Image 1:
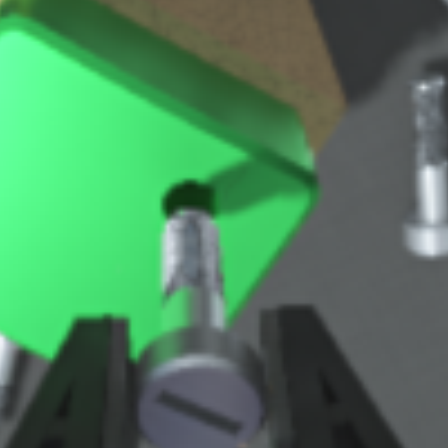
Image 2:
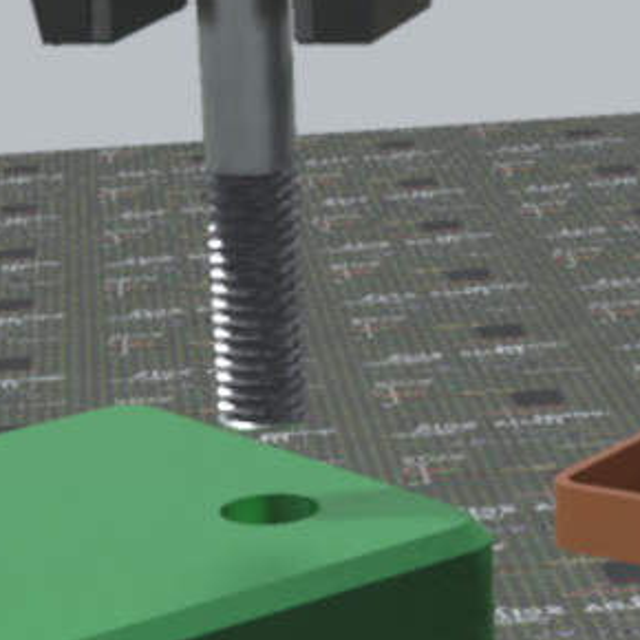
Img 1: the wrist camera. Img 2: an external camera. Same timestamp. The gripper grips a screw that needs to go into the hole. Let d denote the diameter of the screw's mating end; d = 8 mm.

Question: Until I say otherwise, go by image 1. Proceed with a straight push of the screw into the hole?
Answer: Yes. It's lined up and straight, so guide it straight in.
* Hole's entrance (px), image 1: (190, 205)
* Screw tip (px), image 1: (191, 232)
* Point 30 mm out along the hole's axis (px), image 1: (194, 307)
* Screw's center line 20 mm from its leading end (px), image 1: (194, 302)
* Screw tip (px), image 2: (264, 419)
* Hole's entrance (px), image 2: (270, 509)
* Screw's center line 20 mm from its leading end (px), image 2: (252, 189)
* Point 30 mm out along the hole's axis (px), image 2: (252, 166)
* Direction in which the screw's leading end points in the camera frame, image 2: [0.05, 0.94, 0.33]
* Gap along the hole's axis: 8.2 mm
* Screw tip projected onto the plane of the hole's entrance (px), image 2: (269, 510)
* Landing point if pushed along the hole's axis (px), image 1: (190, 207)
